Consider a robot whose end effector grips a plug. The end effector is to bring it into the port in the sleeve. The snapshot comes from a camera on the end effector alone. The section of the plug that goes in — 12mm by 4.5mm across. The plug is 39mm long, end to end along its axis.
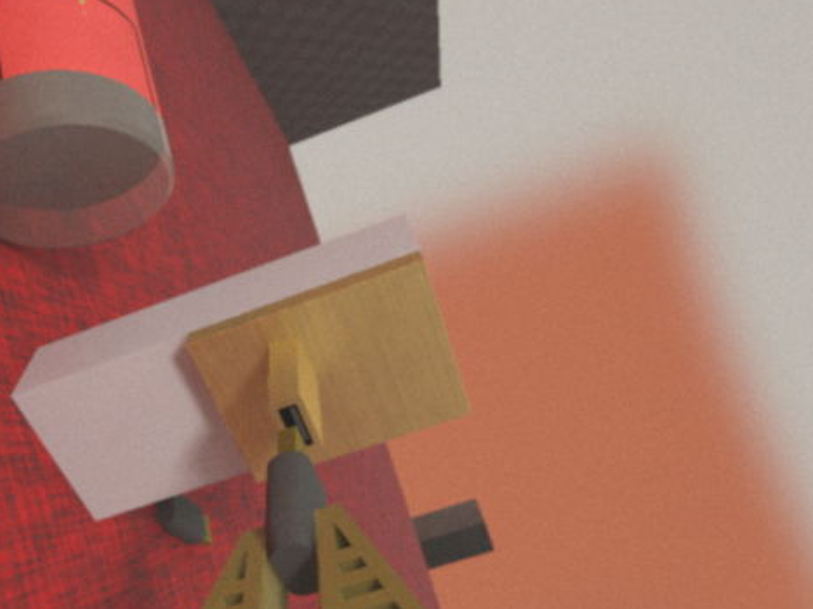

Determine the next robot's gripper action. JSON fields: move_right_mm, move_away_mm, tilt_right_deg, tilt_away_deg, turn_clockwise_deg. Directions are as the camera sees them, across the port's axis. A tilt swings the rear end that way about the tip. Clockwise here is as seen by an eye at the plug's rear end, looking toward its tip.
{"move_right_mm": 0.1, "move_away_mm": -0.1, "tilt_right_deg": 0, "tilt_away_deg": 0, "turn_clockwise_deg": 0}
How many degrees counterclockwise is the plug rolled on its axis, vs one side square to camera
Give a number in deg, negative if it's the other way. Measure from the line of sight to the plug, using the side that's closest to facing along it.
19.8
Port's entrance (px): (295, 427)
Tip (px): (296, 448)
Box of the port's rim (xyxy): [276, 403, 314, 450]
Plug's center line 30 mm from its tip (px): (298, 537)
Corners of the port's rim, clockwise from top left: (276, 409), (296, 403), (314, 444), (295, 450)
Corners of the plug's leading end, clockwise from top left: (276, 431), (295, 425), (314, 466), (296, 471)
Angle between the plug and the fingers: 0.0°
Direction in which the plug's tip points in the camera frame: [-0.03, -0.52, 0.85]
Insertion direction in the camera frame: [-0.03, -0.52, 0.85]
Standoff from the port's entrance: 8.9 mm
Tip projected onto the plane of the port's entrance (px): (295, 427)
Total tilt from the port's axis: 0.3°
